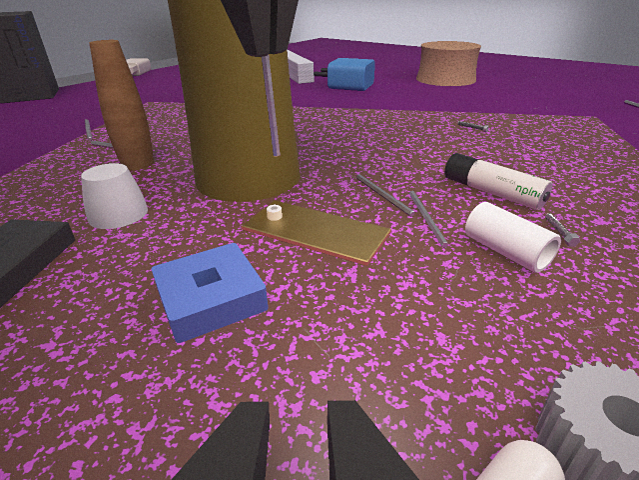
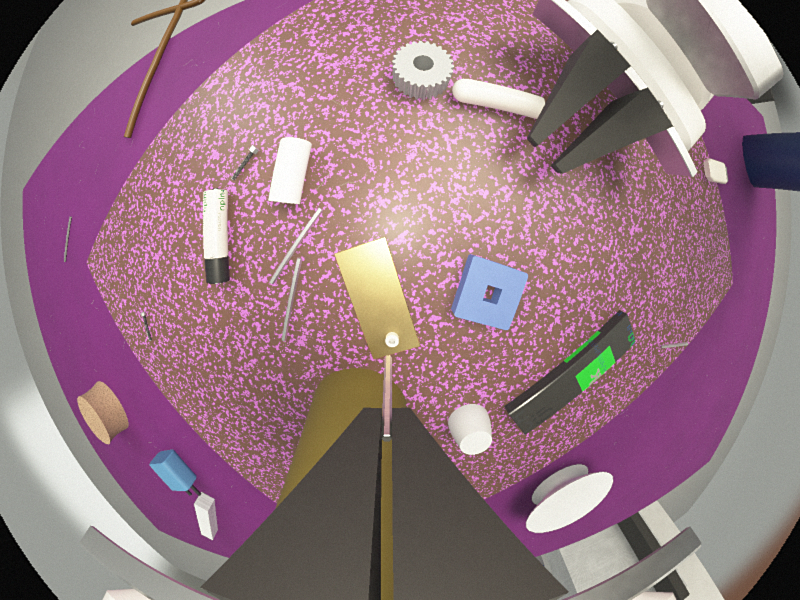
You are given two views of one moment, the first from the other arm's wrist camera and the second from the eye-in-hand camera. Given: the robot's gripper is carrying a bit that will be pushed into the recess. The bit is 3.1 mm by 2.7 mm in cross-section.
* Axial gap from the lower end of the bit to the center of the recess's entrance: 25.7 mm
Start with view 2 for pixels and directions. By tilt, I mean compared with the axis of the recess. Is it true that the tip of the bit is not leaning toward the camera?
No
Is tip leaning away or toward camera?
toward
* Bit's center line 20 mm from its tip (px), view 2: (387, 384)
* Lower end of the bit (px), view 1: (276, 155)
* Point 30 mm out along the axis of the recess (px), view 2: (390, 370)
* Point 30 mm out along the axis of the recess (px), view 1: (268, 144)
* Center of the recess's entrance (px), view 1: (273, 207)
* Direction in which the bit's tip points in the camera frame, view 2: [-0.03, -0.31, 0.95]
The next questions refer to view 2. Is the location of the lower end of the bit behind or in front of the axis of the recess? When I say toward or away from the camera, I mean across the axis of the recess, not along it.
In front
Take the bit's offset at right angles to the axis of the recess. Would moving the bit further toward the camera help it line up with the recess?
No
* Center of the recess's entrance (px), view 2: (392, 341)
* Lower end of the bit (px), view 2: (388, 357)
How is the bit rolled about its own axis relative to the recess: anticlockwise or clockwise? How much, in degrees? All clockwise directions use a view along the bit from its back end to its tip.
Hard to tell from this view: probably between 47° clockwise and 4° clockwise. I'd look again from closer, or from another side.
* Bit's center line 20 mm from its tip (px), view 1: (270, 106)
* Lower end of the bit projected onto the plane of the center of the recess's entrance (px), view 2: (389, 335)
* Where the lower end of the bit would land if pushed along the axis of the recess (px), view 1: (280, 209)
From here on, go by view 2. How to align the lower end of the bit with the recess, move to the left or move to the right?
Right
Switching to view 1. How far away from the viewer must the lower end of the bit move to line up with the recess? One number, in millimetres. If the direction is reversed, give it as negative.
2.2
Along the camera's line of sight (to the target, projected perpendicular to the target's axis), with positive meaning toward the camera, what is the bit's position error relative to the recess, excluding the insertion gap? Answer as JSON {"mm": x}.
{"mm": 2.2}
